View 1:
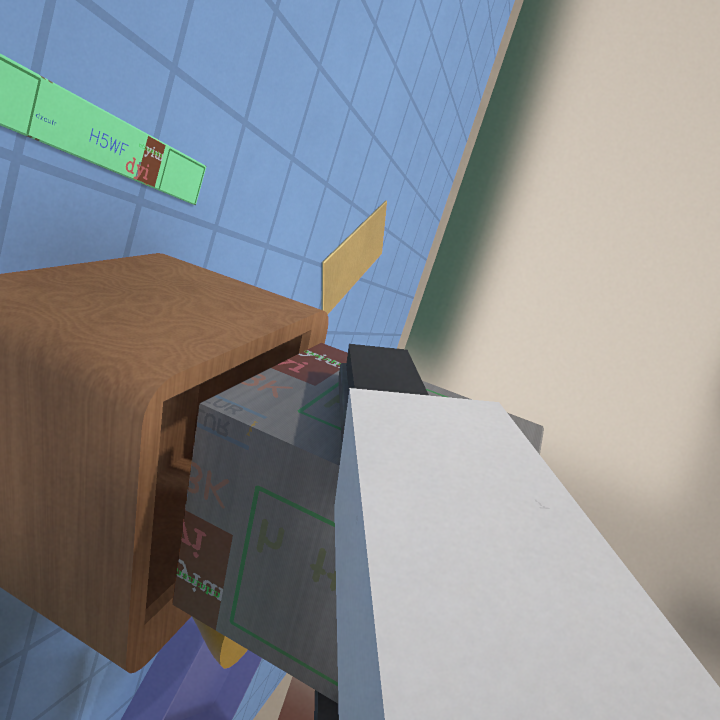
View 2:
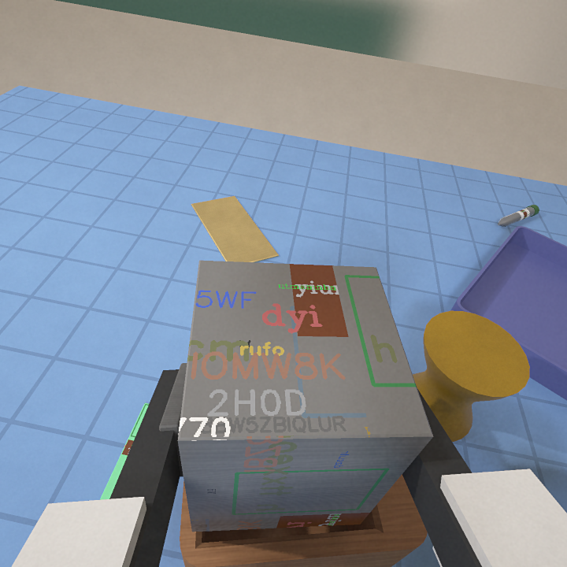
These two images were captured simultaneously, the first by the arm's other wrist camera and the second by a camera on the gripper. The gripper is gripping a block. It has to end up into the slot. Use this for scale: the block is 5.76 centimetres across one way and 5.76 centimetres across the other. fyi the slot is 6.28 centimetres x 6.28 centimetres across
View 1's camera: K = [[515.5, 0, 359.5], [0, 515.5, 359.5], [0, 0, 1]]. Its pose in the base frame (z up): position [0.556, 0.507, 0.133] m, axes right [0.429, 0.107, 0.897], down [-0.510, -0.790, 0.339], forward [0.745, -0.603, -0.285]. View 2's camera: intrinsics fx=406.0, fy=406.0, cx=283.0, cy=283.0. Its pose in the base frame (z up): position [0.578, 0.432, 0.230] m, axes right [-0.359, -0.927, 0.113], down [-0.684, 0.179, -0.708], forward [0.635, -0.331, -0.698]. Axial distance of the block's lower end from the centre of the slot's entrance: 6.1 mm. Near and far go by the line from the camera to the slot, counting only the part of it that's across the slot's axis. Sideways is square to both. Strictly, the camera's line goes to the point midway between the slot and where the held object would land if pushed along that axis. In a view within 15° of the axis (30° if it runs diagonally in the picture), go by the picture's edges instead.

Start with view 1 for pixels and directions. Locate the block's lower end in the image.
(253, 459)
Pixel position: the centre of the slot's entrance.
(237, 460)
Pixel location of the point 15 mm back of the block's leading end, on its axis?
(299, 480)
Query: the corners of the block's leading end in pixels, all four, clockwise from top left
(198, 402), (319, 342), (286, 493), (170, 603)
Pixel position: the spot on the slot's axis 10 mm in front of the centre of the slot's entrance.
(266, 474)
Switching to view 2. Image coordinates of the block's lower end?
(273, 445)
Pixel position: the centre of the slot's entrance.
(283, 446)
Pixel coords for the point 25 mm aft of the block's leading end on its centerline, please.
(280, 414)
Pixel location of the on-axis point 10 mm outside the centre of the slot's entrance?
(286, 435)
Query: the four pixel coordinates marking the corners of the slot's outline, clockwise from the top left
(207, 380), (342, 377), (377, 527), (201, 541)
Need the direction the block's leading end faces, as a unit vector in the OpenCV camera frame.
[-0.11, 0.71, 0.70]
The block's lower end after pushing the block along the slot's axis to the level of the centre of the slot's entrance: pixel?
(272, 451)
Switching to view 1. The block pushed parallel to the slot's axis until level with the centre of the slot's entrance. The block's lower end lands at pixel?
(235, 450)
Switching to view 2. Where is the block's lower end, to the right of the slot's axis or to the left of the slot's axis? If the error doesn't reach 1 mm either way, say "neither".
left
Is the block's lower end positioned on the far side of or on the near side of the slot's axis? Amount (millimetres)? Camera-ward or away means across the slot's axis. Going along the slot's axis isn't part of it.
3.4 mm to the near side
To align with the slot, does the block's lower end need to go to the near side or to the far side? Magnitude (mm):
3.4 mm to the far side
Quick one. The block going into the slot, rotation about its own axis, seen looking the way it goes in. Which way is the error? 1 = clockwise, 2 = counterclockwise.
1
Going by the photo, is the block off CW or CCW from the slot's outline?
It's off 2° CW.
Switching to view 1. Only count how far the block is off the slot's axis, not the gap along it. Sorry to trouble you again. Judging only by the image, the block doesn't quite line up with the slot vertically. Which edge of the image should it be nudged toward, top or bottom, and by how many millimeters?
Bottom, 2.4 mm
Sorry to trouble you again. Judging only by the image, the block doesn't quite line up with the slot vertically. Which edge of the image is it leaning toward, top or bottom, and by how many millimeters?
Top, 2.4 mm
